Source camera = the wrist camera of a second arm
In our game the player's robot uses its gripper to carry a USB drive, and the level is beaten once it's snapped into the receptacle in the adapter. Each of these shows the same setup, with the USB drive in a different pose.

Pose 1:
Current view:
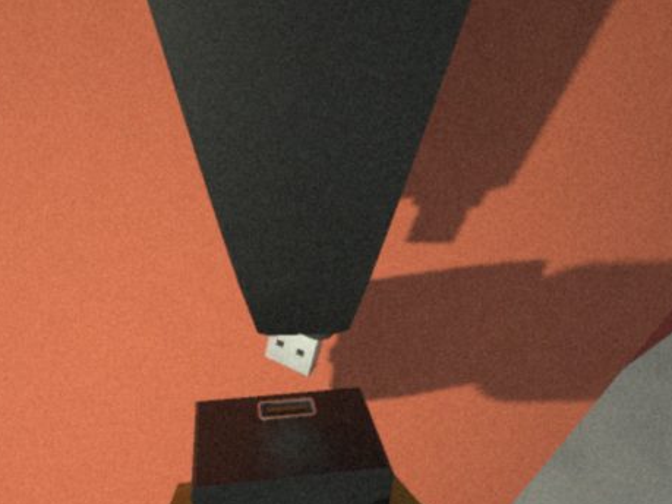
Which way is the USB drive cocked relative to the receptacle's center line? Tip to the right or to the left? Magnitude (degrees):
11 deg left

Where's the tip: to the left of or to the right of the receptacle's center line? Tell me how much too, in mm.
1 mm right

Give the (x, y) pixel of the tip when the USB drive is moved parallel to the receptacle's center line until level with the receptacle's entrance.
(290, 394)

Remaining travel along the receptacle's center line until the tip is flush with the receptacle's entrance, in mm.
10 mm

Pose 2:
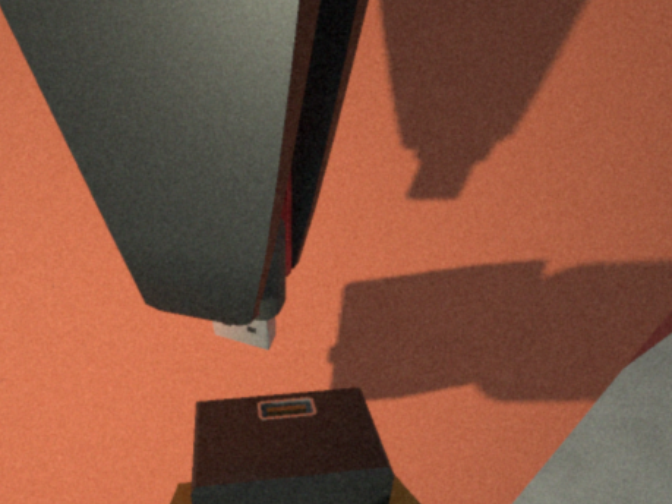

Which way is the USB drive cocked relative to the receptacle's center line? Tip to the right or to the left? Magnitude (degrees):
1 deg right

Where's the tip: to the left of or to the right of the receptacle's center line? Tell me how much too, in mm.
8 mm left

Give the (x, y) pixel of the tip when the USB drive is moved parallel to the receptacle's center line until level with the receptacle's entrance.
(251, 424)

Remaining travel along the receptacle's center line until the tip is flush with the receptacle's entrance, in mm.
25 mm

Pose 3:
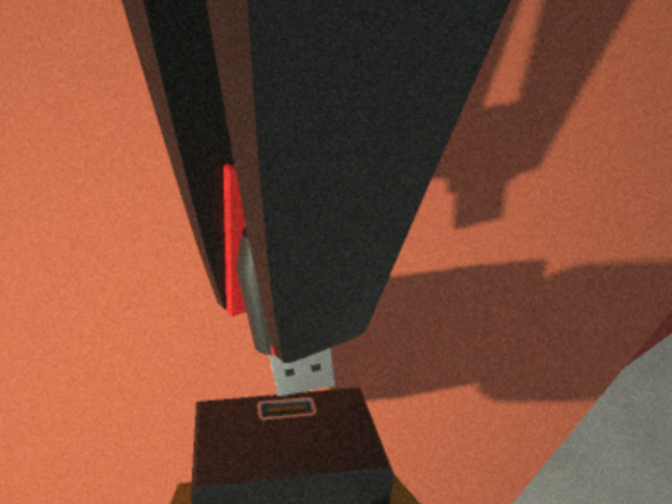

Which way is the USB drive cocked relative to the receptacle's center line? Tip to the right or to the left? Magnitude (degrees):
8 deg right

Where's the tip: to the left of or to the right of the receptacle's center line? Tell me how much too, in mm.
4 mm right

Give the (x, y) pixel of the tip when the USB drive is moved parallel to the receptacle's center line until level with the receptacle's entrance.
(304, 437)

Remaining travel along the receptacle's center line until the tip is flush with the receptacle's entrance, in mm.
15 mm

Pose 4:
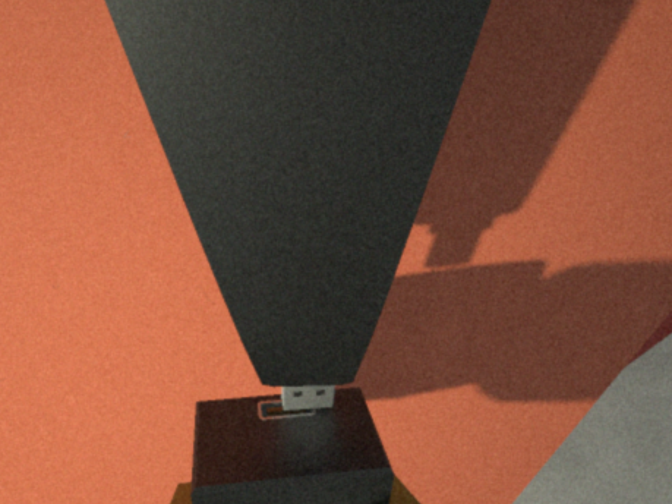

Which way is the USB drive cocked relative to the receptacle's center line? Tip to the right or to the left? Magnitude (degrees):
1 deg left

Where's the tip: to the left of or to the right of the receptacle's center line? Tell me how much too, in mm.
5 mm right

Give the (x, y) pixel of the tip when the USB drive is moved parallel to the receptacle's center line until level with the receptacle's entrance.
(307, 406)

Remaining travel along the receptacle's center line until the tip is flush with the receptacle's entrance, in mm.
1 mm

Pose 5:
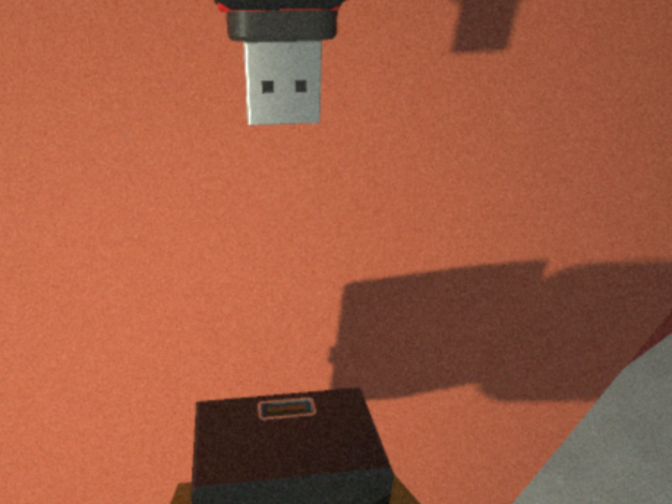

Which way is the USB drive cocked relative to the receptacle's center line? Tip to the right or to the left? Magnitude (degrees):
0 deg

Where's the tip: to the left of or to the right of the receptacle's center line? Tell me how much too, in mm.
0 mm

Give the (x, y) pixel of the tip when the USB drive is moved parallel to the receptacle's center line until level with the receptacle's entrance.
(286, 408)

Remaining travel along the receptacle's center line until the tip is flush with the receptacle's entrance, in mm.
65 mm

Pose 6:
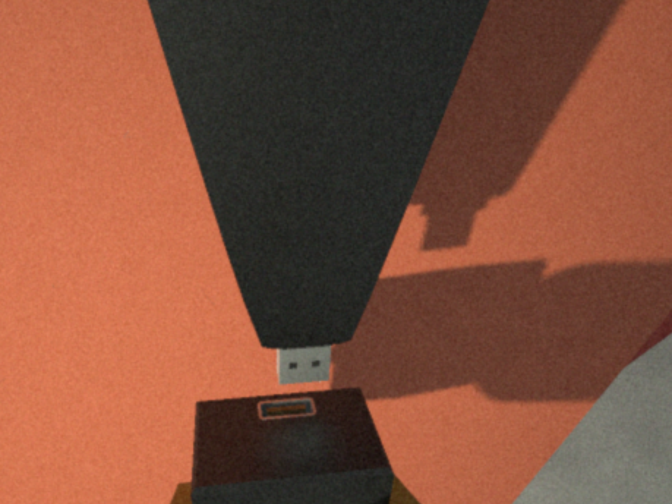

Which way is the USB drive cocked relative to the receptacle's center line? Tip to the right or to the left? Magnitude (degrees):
0 deg

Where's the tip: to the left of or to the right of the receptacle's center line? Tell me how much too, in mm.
4 mm right

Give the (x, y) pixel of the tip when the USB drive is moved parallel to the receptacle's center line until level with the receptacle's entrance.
(302, 401)

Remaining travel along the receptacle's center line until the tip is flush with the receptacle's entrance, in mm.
8 mm

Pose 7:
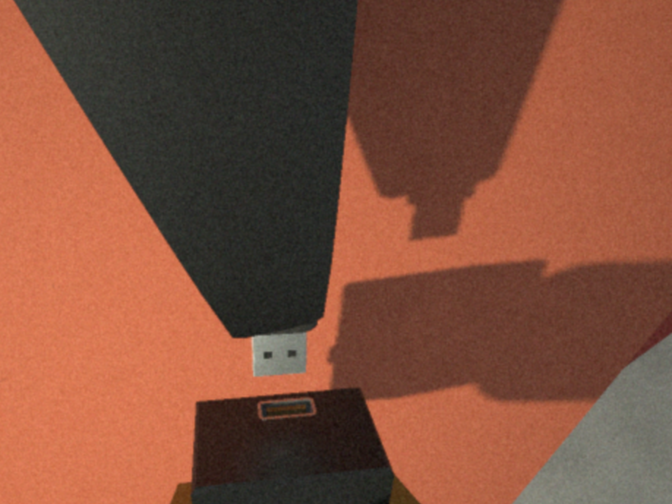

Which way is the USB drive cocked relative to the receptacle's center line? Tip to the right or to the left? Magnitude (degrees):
0 deg

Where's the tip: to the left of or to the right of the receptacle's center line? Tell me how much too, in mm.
2 mm left

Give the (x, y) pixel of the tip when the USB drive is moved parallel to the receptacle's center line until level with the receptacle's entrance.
(279, 408)

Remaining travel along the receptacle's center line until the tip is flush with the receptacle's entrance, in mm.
12 mm

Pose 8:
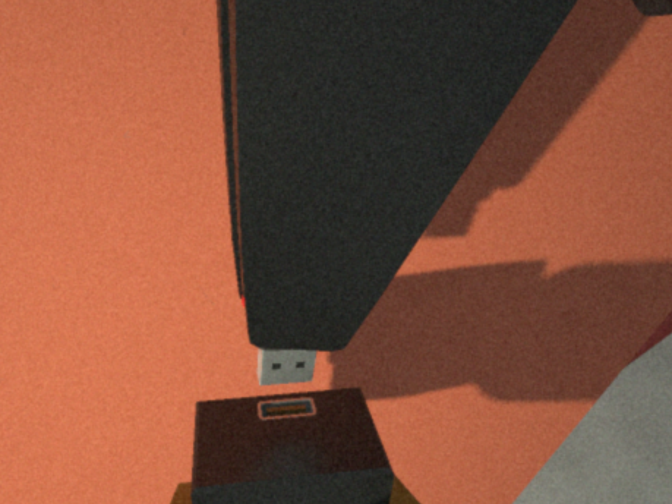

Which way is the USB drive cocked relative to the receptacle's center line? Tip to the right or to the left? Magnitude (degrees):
5 deg left

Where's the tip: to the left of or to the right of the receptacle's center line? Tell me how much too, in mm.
0 mm

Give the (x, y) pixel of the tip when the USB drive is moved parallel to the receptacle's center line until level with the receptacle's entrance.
(285, 416)

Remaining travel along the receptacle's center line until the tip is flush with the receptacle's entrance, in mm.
12 mm
